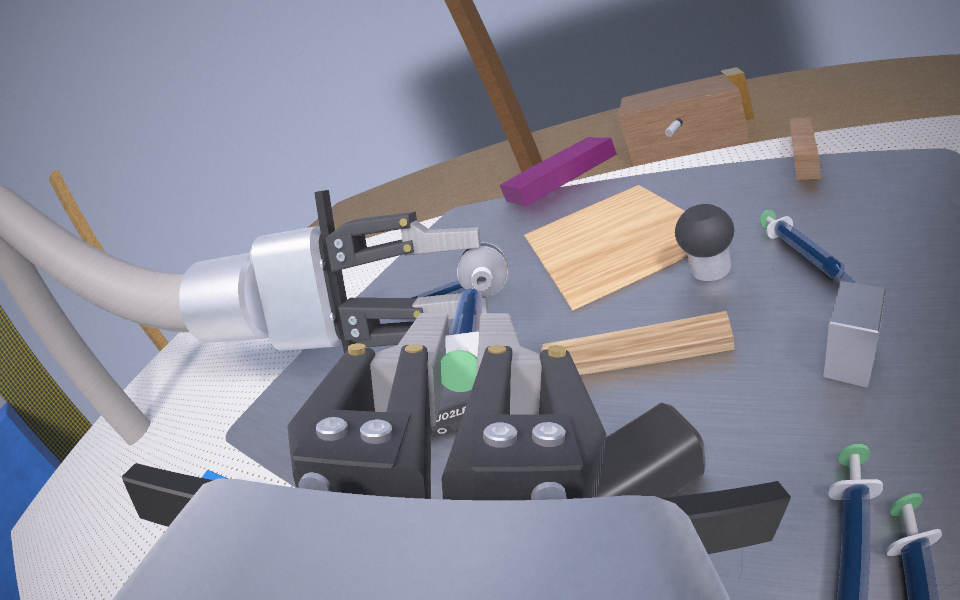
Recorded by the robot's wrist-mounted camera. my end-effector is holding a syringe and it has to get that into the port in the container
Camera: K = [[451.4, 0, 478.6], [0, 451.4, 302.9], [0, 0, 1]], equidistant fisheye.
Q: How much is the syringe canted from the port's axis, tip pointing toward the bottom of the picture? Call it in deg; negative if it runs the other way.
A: 0
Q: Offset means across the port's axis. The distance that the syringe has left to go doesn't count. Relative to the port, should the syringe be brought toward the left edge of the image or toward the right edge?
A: It should be brought toward the right edge.
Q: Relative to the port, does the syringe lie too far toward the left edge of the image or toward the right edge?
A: It lies too far toward the left edge.
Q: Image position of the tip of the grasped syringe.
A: [471, 292]
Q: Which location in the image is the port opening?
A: [481, 281]
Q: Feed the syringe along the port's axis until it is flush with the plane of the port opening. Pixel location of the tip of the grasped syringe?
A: [473, 281]
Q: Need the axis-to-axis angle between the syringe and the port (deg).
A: 0
